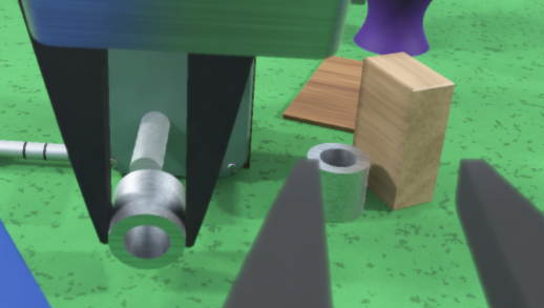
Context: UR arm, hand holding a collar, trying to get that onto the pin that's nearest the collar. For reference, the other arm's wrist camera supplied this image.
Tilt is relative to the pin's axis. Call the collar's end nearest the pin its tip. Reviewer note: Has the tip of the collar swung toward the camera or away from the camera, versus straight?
The tip has swung 8.0° toward the camera.
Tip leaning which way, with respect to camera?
Toward the camera.
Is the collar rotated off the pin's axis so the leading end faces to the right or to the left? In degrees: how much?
Left, 4.2°
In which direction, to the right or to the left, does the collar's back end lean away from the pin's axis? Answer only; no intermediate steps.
Right
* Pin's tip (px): (145, 171)
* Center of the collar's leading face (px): (150, 196)
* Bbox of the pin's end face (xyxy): [129, 157, 161, 184]
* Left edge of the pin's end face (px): (129, 168)
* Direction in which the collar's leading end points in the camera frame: [-0.07, -0.62, 0.78]
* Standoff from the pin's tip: 15.0 mm
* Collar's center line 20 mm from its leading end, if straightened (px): (143, 233)
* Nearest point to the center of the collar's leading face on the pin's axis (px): (140, 195)
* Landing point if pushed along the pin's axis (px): (155, 172)
